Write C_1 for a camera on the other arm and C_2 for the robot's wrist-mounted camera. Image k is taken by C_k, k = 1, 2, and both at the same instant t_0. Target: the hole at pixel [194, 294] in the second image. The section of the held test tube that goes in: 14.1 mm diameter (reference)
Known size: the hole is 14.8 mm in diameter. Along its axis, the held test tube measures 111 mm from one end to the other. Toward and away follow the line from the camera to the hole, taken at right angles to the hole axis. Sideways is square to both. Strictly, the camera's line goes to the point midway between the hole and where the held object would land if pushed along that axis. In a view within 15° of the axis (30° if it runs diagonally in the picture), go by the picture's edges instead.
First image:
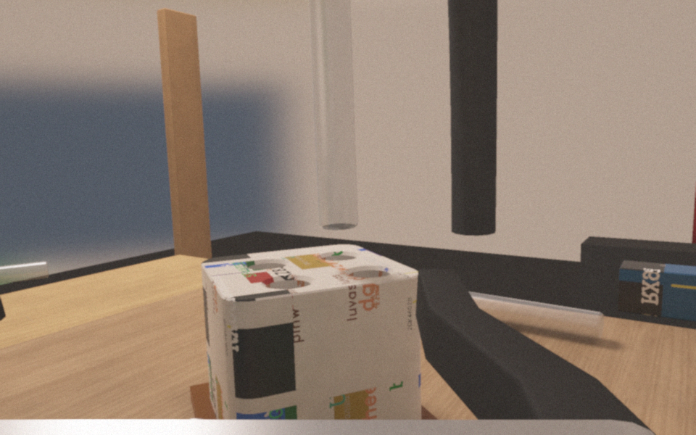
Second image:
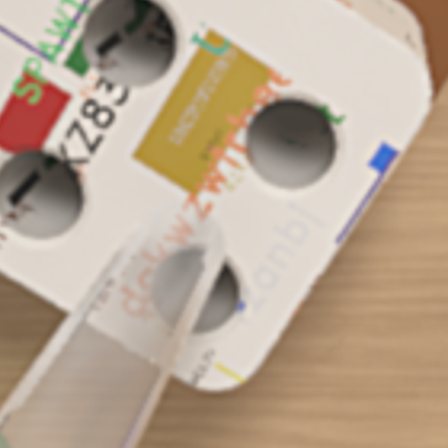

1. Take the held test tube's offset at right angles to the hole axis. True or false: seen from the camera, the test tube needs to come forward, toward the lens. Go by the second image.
False

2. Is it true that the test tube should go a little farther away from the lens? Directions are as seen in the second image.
Yes

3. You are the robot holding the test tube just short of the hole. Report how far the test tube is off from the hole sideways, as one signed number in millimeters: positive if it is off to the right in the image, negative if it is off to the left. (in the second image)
-5 mm
